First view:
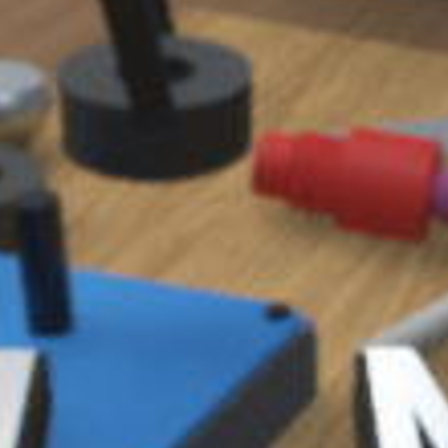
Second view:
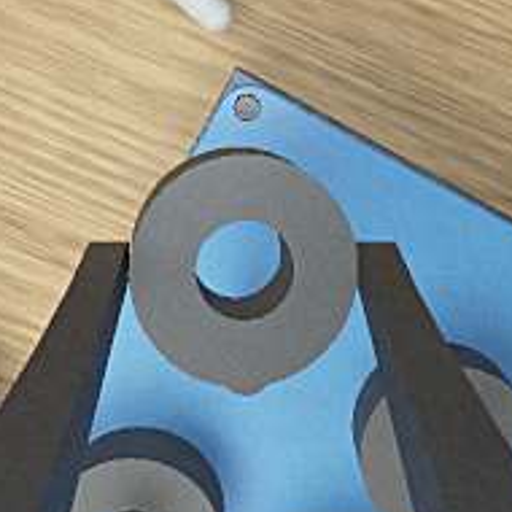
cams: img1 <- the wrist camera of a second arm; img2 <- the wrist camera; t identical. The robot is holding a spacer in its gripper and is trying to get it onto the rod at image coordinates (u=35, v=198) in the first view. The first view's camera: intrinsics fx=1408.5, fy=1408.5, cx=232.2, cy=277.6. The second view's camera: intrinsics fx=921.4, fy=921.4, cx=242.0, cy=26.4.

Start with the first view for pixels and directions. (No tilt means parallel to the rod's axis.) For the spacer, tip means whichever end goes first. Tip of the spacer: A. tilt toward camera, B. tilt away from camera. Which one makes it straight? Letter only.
A
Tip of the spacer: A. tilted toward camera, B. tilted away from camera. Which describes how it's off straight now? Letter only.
B
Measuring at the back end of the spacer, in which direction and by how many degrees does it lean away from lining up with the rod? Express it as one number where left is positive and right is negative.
-2°
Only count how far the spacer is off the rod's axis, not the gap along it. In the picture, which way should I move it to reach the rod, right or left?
left
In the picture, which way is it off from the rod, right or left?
right
